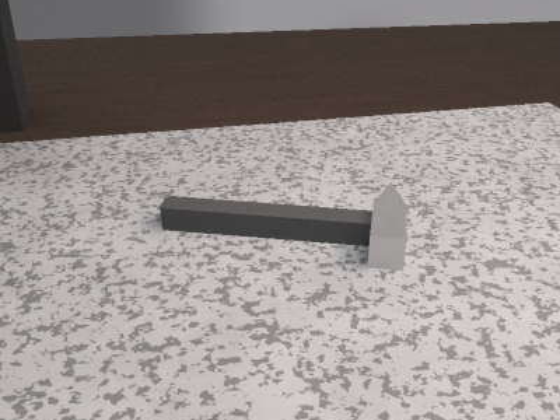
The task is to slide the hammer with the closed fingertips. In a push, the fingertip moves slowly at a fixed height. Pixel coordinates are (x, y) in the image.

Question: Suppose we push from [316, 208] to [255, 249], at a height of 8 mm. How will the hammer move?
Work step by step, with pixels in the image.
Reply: In the image, it goes mostly left.
The center of mass is at [375, 227]. Projected to the push's height, it's at [375, 232].
The push's line passes above the center of mass.
Pushing left, above the center of mass, turns it counterclockwise.
Answer: It slides, and turns counterclockwise by about 35° (seen from above).
